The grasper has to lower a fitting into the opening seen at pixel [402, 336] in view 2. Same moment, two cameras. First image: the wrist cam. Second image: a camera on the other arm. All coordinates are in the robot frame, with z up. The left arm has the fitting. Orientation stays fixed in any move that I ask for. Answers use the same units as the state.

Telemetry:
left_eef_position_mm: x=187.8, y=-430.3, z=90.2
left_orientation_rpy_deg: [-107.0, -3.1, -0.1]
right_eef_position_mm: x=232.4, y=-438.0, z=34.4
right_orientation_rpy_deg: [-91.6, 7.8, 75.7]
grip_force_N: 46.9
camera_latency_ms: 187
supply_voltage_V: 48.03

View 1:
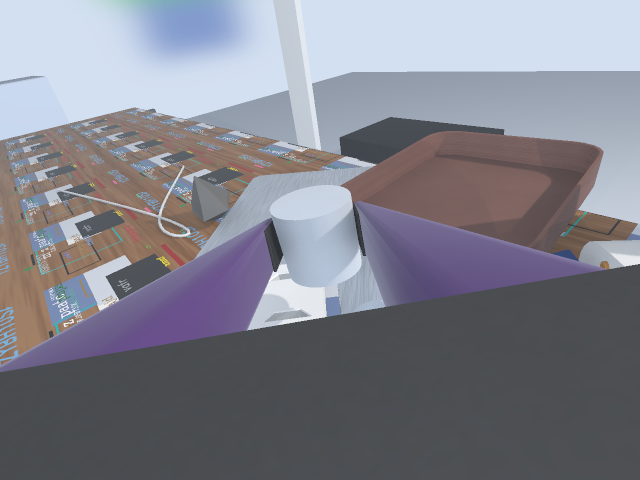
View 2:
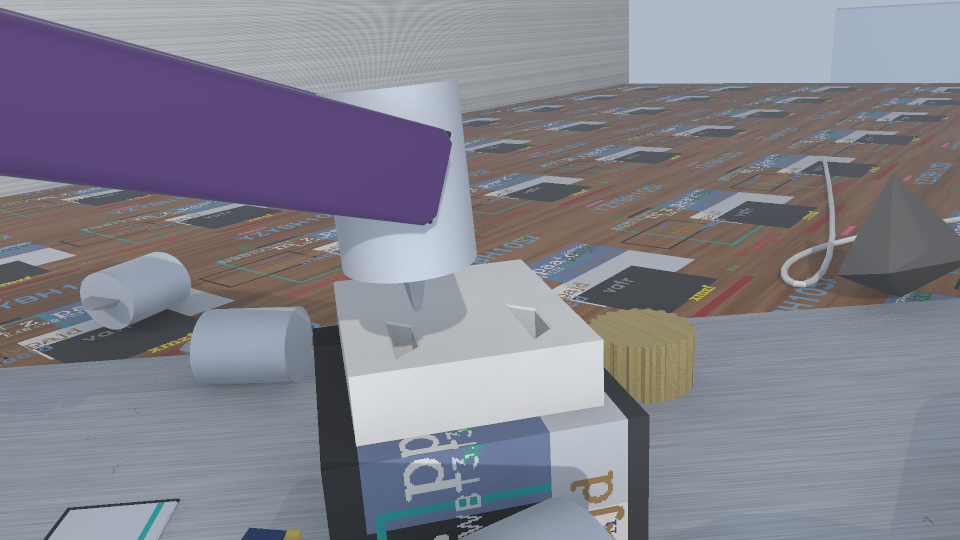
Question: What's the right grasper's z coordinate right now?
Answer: 34.4 mm
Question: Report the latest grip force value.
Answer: 46.9 N
